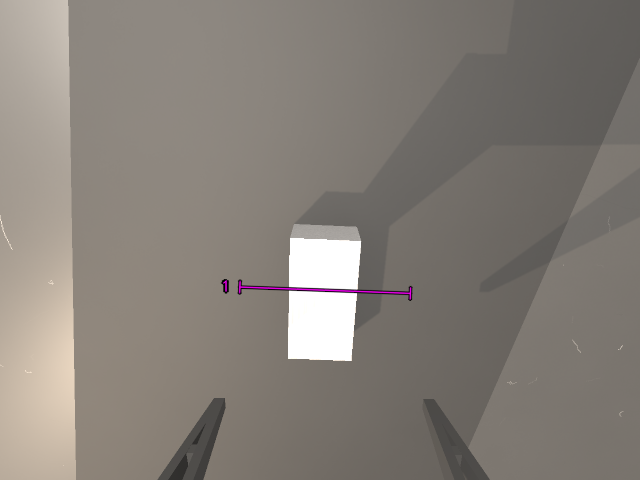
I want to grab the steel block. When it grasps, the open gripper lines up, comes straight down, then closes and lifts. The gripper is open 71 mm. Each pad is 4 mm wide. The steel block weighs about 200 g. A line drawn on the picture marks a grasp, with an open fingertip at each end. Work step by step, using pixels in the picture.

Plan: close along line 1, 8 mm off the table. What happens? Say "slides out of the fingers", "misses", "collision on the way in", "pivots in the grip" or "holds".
Open fingertips: [239, 287] and [410, 293]
Way in: clear.
The fingers overlap it by 11 mm from their tips.
Width at the pads: 25 mm
Once gripped, the pads press on it head-on.
Weight: about 200 g
Center of mass: [322, 292], 0 mm horizontally from the middle of where it's gripped
The pads can hold that.
Answer: holds
